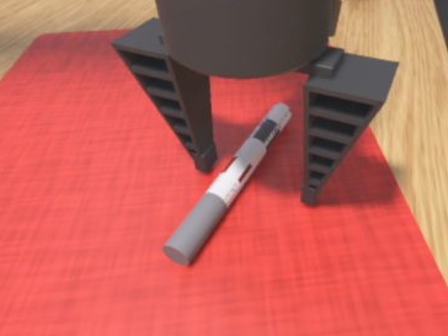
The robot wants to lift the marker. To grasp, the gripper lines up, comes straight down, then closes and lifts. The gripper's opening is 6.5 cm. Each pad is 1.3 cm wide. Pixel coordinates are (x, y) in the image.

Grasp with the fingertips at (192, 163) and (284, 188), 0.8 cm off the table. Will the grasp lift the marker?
Yes
